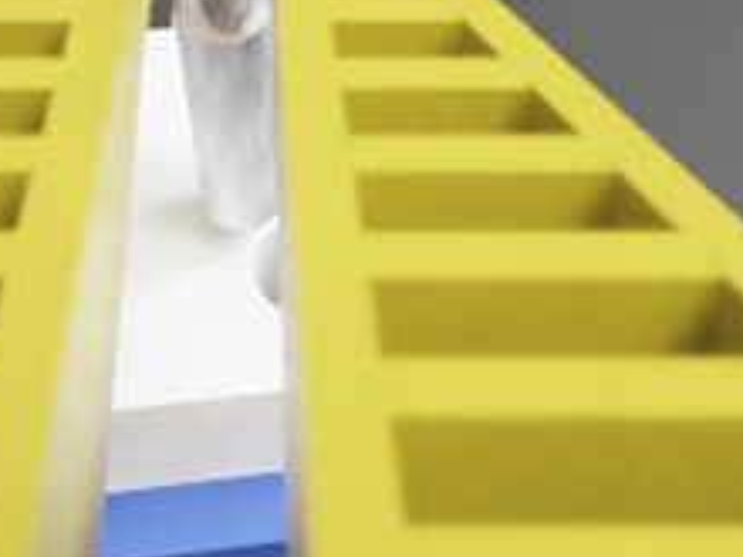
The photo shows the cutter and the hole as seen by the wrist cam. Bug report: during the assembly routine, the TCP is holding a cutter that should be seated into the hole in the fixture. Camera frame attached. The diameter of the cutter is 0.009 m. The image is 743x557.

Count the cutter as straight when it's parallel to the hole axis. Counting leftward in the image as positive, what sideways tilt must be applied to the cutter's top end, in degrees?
-2.9°
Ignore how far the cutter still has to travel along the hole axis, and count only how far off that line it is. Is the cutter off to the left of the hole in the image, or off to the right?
It's off to the left.
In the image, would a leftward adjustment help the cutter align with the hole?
No
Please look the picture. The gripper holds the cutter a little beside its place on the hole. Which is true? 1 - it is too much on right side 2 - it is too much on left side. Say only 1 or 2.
2
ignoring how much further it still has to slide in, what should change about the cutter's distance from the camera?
make it closer
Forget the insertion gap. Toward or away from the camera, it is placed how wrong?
Too far away from the camera
